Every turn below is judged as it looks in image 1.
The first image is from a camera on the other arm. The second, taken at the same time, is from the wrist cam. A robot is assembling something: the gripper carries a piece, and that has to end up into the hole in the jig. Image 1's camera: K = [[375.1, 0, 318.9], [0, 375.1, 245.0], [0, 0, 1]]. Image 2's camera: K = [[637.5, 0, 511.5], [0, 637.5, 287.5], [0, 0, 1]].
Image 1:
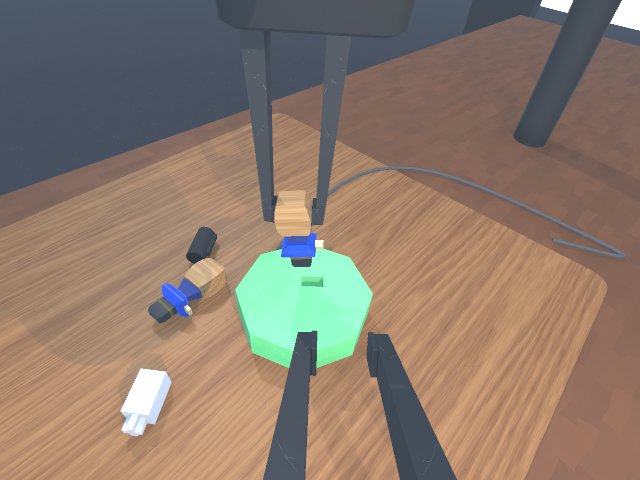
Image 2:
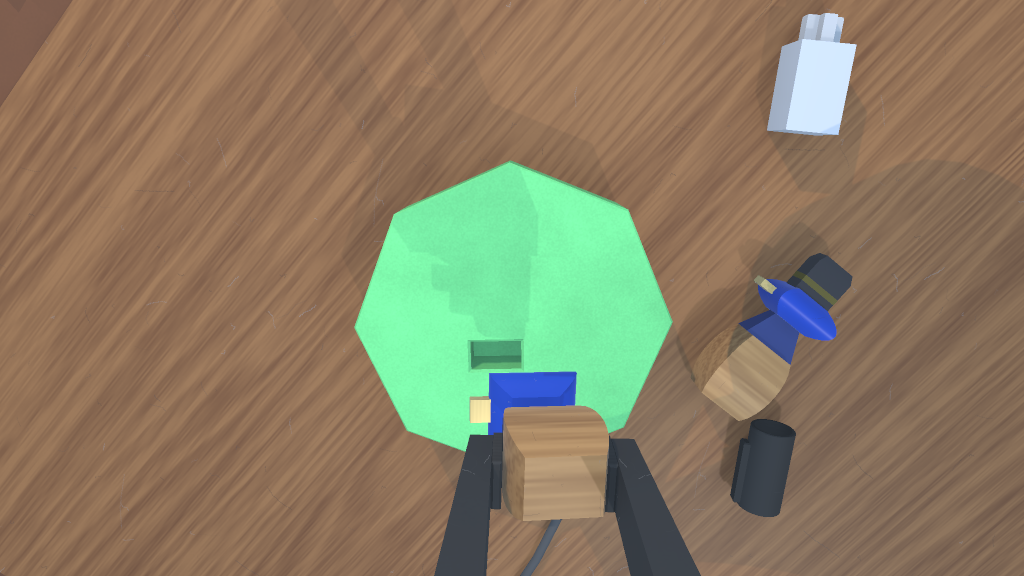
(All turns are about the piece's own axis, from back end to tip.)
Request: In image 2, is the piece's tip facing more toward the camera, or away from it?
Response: away

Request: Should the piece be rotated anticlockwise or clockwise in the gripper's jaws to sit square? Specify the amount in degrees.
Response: 0°
